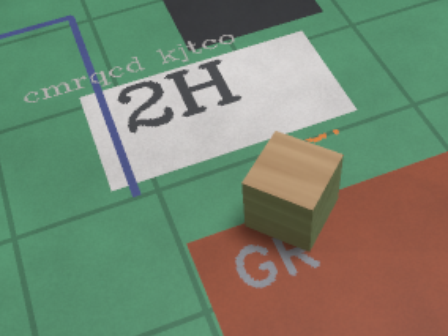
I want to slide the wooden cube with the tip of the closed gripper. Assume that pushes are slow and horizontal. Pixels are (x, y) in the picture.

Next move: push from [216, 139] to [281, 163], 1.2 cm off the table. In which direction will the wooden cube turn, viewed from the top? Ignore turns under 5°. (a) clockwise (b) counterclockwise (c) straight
a
